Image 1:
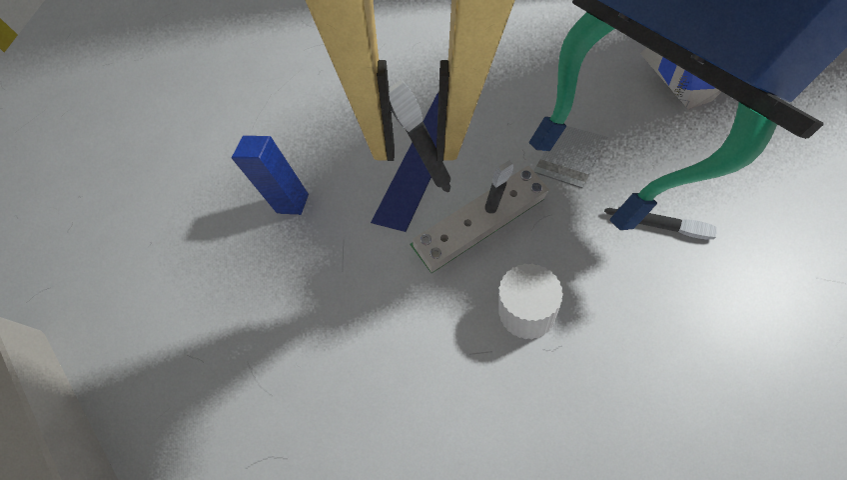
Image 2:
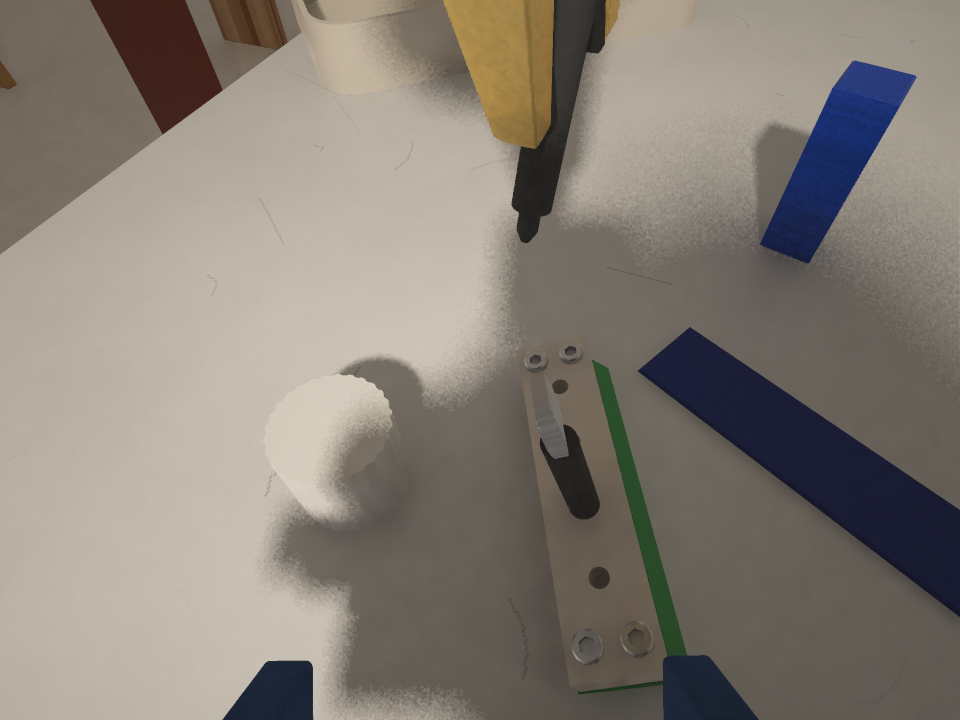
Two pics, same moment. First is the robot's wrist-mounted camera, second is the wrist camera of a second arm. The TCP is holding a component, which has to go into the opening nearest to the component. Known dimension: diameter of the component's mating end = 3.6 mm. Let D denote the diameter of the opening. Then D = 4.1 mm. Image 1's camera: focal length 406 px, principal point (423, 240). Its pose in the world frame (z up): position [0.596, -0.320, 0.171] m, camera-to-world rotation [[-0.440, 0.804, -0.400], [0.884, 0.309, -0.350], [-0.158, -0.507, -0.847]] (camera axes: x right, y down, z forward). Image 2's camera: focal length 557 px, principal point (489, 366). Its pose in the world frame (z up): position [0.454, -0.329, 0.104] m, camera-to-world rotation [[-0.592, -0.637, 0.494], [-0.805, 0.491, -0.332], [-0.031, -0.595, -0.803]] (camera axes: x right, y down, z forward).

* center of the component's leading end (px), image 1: (448, 190)
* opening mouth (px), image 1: (444, 238)
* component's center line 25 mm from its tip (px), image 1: (425, 146)
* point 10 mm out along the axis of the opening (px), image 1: (444, 231)
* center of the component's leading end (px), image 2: (525, 240)
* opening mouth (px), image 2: (559, 386)
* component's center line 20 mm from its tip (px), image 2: (548, 118)
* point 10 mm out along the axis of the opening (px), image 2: (552, 363)
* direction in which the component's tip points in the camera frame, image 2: [-0.12, 0.72, 0.69]
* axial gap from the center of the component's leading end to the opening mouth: 48.8 mm
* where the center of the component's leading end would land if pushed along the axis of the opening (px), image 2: (571, 391)
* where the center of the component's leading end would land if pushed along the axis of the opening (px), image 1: (444, 232)
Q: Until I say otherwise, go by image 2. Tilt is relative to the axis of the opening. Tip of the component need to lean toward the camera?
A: No
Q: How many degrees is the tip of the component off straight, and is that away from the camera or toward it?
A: 7°, toward the camera
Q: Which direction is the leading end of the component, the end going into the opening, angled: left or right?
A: left
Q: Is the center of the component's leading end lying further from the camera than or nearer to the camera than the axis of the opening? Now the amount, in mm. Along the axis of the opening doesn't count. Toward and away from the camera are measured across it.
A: 2.2 mm nearer
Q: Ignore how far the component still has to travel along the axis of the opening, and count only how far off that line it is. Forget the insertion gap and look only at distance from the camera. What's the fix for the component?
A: Move it away from the camera.
